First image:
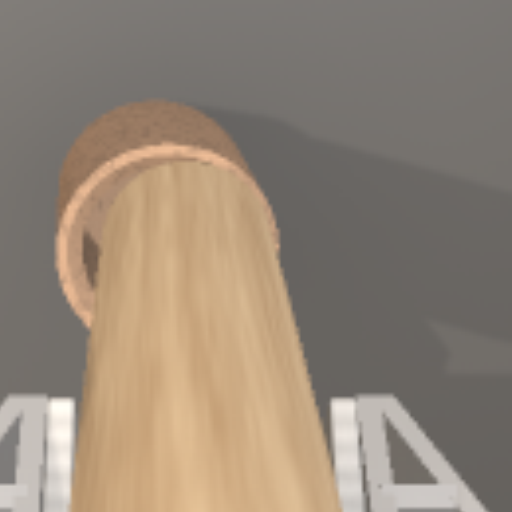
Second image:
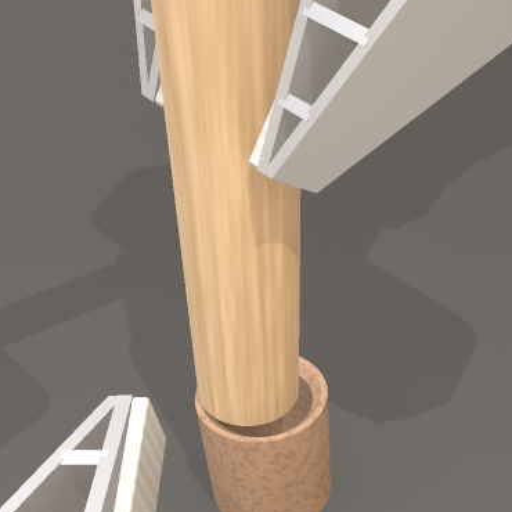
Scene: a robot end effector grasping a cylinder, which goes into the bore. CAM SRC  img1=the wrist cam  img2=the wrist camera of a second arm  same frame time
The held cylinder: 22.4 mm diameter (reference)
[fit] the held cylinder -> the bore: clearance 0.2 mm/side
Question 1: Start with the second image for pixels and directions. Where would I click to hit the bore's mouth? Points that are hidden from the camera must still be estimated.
(261, 393)
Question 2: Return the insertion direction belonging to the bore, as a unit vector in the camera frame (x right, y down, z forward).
[-0.01, 0.67, 0.74]
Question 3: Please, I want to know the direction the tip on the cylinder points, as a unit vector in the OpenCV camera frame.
[-0.07, 0.66, 0.75]
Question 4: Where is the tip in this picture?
(248, 389)
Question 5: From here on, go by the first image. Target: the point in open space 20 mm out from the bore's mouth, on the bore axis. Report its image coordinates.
(179, 301)
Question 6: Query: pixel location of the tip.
(186, 243)
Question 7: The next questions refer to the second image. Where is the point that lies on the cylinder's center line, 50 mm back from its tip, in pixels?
(238, 192)
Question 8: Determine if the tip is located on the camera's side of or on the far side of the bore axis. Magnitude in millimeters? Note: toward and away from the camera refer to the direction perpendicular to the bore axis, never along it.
Far side, 1.0 mm
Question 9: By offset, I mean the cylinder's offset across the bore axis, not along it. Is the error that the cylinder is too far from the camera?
Yes
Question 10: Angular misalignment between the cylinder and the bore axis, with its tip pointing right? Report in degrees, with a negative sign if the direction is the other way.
-3
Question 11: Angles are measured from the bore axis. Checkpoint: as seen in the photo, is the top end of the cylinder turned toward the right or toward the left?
right
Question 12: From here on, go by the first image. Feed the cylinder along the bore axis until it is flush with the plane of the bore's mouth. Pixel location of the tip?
(186, 241)
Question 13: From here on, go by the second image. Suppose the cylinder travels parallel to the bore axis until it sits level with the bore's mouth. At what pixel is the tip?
(249, 392)
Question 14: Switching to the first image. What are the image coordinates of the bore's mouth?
(168, 253)
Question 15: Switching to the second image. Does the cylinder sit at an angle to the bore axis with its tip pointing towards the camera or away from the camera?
Away
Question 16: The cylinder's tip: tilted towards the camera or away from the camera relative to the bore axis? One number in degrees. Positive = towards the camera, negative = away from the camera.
-2
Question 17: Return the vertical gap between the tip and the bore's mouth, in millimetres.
0.9 mm
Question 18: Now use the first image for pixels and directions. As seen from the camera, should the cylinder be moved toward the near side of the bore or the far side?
far
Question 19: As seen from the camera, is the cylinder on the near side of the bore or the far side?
near
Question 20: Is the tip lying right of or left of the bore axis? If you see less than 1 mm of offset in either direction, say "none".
Right
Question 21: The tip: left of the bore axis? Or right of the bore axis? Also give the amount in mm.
Right, 2.7 mm
